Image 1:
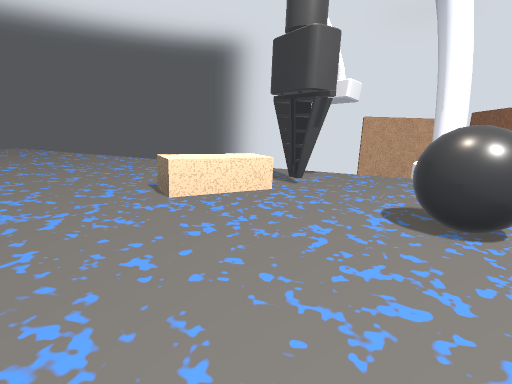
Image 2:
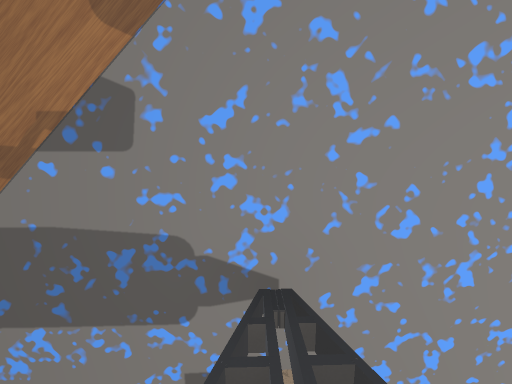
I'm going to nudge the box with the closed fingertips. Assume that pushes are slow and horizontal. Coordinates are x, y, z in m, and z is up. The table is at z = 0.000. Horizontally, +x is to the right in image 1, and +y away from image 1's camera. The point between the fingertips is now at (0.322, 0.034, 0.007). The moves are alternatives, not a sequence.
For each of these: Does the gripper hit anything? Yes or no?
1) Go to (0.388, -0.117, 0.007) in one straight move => Yes
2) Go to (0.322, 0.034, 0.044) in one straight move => No
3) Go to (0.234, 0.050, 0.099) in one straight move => No
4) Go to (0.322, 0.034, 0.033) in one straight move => No
